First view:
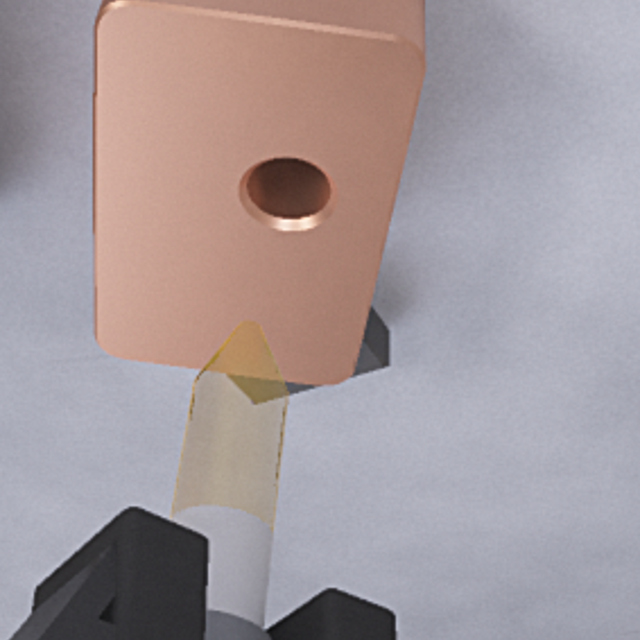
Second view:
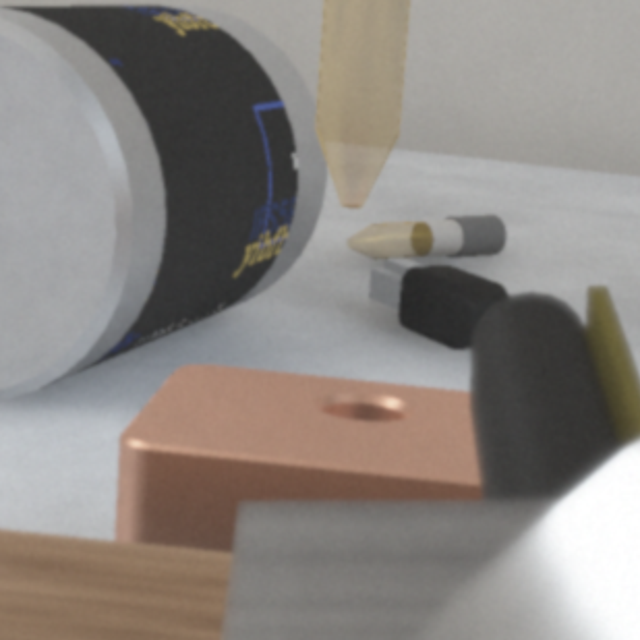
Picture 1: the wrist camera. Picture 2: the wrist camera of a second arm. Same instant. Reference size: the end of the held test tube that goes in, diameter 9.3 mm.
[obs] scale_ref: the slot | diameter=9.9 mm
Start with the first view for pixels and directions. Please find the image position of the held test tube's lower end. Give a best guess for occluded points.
(249, 327)

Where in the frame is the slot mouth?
(288, 194)

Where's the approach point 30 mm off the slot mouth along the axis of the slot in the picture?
(264, 400)

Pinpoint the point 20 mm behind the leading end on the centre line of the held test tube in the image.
(226, 493)

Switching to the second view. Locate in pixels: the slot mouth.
(364, 406)

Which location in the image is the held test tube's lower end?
(351, 206)

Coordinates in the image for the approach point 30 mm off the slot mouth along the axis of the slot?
(386, 148)

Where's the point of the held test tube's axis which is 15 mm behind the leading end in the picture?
(361, 70)

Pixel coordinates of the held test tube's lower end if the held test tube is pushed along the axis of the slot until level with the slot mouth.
(335, 409)

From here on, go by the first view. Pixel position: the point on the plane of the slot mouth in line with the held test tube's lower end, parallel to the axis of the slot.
(270, 172)

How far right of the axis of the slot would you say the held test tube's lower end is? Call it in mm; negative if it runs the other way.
-2.4

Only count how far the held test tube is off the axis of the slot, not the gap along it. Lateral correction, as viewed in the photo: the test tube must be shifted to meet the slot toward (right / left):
Right

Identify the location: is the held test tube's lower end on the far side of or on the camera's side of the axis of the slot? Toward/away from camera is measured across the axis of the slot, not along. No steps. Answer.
Camera's side

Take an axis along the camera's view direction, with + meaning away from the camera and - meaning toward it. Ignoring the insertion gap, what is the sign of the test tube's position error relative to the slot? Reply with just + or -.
-

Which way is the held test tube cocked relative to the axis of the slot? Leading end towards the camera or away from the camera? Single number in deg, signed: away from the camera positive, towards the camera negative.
0.4

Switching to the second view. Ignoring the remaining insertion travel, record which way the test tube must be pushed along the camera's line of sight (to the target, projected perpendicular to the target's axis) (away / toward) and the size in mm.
Away, 2.1 mm

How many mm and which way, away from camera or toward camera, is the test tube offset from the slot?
2.1 mm toward the camera.

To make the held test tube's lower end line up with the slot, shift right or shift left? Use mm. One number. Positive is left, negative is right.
-3.3
